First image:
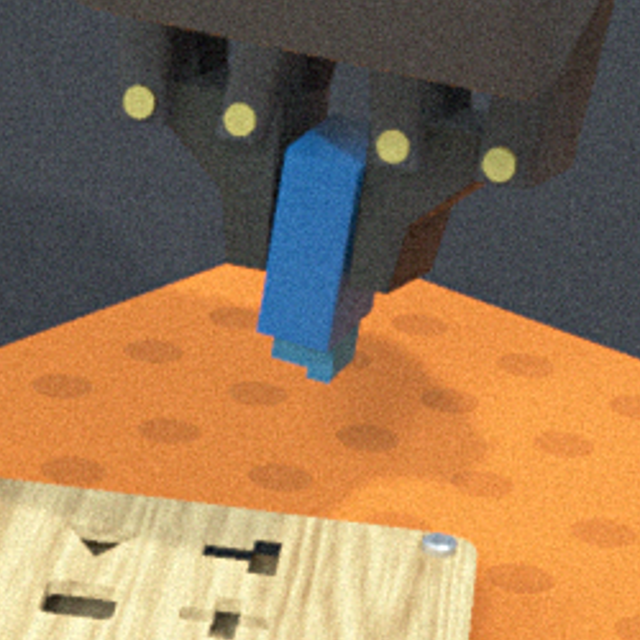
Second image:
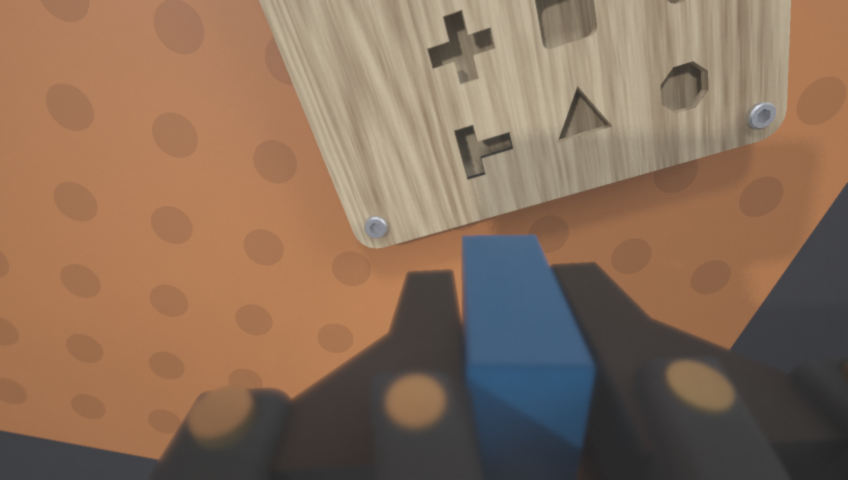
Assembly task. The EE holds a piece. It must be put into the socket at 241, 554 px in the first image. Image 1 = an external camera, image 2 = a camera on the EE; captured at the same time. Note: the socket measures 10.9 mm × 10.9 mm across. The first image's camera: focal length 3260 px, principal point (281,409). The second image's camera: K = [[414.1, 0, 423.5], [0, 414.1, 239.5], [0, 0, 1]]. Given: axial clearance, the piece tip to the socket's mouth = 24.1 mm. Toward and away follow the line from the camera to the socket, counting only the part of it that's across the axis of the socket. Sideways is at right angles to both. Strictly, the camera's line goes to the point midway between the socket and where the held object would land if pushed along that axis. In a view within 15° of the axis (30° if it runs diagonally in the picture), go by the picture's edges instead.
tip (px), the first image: (307,363)
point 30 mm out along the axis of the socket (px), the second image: (514,189)
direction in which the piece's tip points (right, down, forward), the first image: [-0.16, 0.90, 0.41]
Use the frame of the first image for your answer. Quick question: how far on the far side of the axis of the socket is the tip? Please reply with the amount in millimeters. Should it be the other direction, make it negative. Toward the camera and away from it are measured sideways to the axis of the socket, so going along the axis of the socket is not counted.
15.0
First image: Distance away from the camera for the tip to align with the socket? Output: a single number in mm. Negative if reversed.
-15.0
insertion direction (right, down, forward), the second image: [0.00, -0.40, 0.92]
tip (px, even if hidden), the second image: (492,271)
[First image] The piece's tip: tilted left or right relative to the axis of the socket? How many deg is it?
left, 4°
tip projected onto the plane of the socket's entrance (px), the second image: (476,221)
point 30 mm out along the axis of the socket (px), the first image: (259,361)
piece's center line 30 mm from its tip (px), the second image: (517,410)
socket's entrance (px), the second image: (485,148)
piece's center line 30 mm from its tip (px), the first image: (341,168)
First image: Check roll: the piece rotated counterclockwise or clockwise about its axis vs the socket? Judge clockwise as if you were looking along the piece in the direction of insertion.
clockwise
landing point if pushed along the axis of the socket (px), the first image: (292,514)
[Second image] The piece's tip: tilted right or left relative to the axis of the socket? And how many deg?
right, 4°
